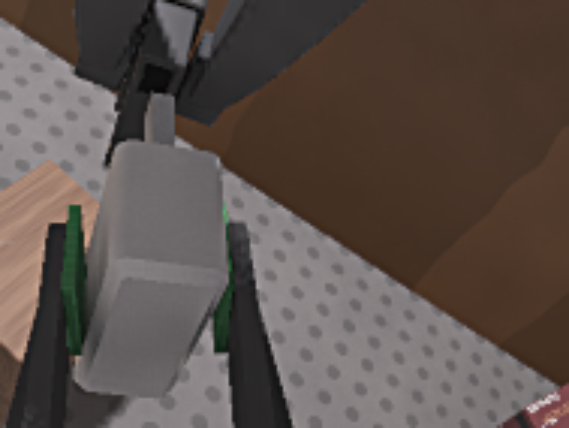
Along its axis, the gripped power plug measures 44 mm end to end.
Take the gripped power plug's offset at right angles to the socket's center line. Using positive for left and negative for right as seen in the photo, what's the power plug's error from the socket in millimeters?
-2.2 mm

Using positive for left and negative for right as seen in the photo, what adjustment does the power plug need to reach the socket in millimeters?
+2.2 mm

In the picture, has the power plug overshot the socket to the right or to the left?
It has overshot to the right.

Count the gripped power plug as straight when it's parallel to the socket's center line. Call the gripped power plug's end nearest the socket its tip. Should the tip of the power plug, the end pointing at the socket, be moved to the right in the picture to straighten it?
Yes

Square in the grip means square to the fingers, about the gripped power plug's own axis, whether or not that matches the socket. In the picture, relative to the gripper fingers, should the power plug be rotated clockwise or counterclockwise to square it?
It should be rotated counterclockwise.

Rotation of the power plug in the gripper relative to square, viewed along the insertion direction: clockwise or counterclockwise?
Clockwise
